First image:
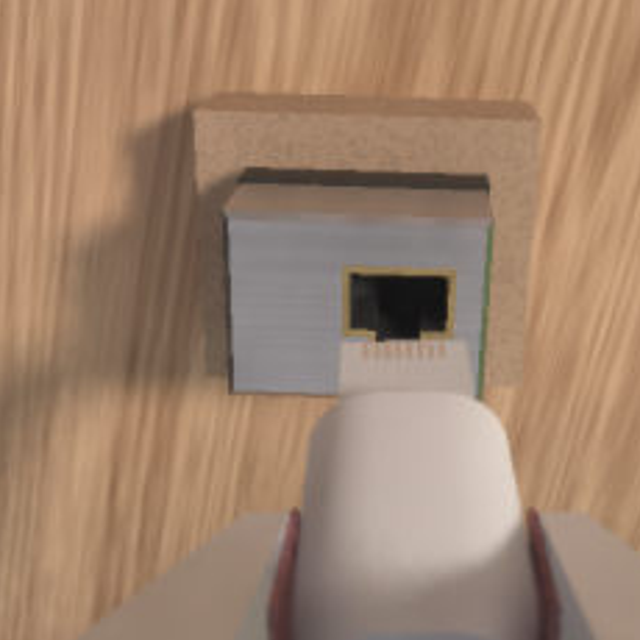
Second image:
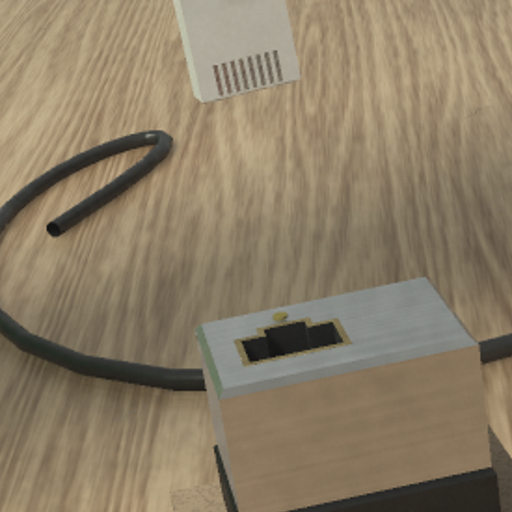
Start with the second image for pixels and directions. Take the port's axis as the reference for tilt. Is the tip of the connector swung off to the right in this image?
Yes.

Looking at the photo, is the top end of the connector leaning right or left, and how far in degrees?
Left, 3°

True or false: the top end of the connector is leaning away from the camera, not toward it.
True

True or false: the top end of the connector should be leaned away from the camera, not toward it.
False

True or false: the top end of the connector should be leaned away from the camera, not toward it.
False

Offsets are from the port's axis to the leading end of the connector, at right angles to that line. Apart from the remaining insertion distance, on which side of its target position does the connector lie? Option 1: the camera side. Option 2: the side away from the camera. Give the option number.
1

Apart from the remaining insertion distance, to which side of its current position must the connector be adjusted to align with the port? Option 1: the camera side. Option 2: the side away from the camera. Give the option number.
2
